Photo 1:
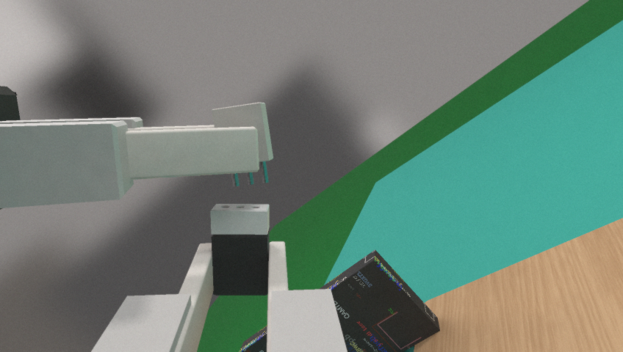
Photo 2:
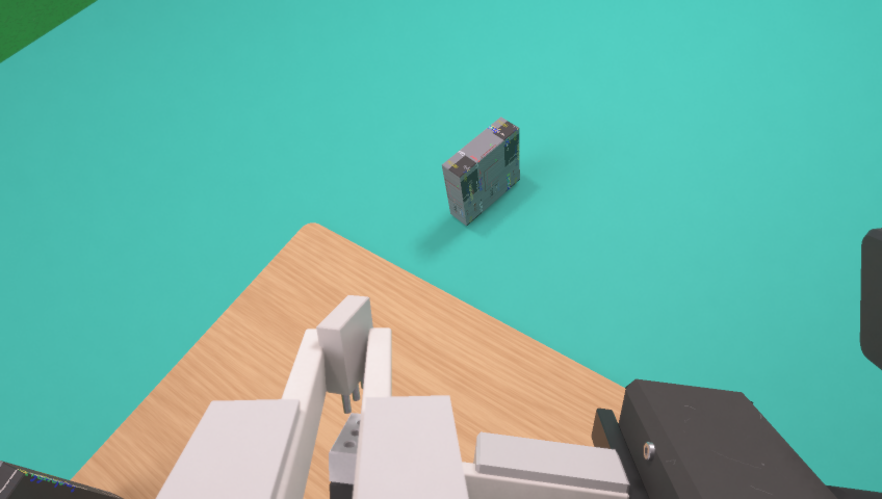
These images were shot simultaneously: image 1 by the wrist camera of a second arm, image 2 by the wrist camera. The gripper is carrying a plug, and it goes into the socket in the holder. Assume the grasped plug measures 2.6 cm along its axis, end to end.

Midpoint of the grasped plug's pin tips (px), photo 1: (250, 184)
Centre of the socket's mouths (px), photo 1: (240, 206)
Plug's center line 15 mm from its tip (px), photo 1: (243, 139)
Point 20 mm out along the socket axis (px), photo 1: (239, 147)
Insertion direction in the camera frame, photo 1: [-0.02, 0.98, 0.19]
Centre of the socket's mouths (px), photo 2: (355, 432)
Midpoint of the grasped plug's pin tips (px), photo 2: (356, 398)
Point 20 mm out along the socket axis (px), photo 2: (355, 360)
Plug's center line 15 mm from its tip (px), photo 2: (349, 349)
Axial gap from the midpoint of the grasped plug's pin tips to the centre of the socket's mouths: 7.6 mm
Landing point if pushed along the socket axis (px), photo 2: (356, 424)
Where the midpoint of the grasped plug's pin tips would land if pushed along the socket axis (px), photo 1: (251, 206)
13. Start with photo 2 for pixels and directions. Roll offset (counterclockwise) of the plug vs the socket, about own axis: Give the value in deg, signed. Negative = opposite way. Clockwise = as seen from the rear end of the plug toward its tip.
-9
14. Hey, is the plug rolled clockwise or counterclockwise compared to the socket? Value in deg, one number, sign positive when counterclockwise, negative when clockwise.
-9
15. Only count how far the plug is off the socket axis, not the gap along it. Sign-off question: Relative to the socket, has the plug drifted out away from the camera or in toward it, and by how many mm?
Out away from the camera, 3.4 mm
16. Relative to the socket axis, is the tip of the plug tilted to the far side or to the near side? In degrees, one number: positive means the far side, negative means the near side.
7
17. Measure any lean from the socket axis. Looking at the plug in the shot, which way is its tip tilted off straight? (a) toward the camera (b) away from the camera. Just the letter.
b
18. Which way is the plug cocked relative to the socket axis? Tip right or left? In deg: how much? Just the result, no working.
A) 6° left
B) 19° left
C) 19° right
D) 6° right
D
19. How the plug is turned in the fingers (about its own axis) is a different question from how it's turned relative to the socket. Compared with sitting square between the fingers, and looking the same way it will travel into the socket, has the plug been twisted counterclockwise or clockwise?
clockwise
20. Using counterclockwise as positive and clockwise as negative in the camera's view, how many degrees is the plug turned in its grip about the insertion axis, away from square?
-22°
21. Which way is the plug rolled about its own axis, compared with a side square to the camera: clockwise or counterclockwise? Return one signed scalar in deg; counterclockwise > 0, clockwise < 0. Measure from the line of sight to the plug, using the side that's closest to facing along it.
-31
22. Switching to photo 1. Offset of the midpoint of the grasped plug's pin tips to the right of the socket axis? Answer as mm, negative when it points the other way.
3.4
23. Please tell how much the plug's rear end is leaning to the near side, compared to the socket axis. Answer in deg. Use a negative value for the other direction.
-5
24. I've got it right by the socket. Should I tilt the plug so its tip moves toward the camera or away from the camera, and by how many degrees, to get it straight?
Tip away from the camera, 5°
